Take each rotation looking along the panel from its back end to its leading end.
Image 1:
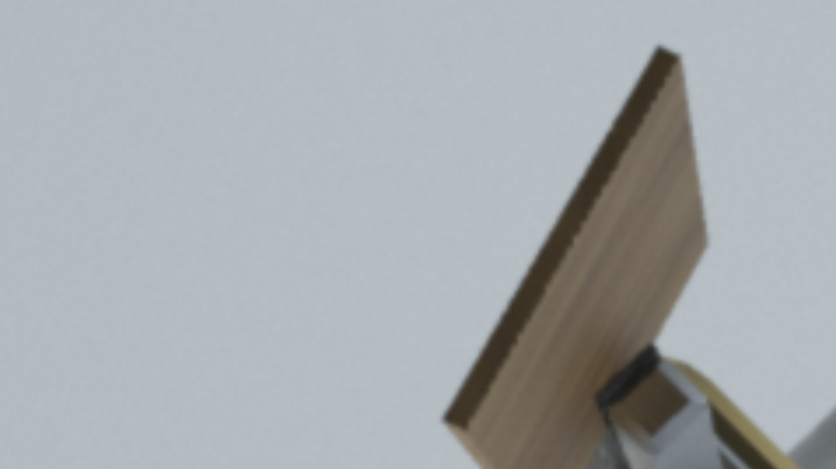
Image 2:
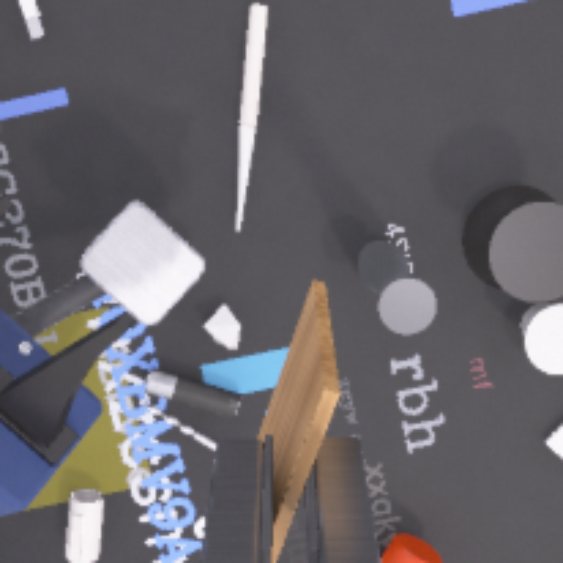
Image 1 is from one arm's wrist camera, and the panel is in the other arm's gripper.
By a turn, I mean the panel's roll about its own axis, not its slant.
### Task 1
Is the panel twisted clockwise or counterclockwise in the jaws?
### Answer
Clockwise
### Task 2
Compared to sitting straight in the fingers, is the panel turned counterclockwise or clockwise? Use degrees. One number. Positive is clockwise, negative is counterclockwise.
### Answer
18.7
